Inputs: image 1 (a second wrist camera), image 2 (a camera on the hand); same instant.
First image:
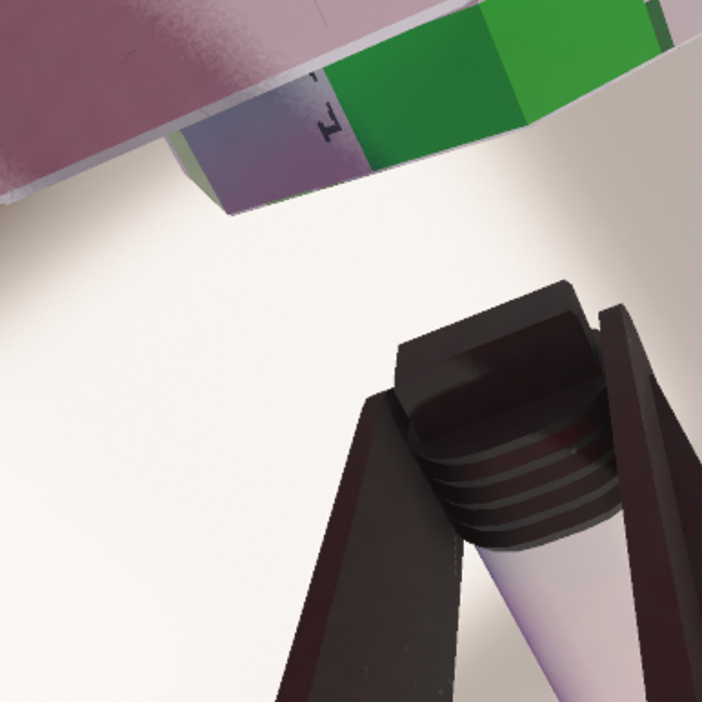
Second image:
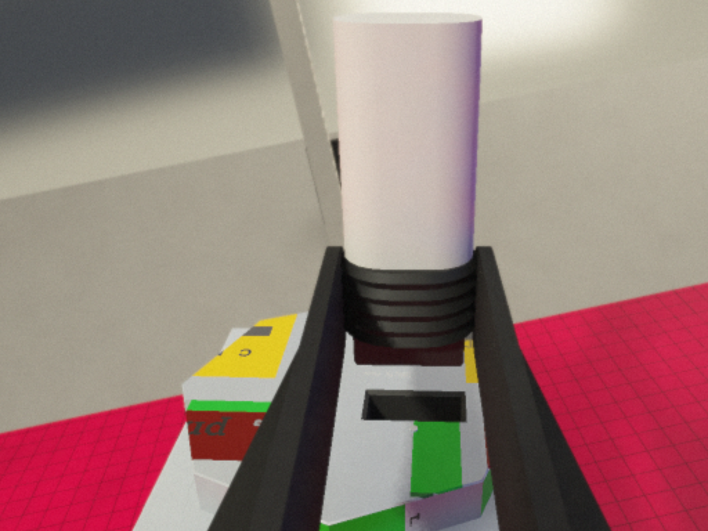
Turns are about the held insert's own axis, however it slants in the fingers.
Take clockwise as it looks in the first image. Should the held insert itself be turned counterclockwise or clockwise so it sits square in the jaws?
Clockwise
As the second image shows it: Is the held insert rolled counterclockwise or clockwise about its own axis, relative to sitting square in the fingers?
Clockwise
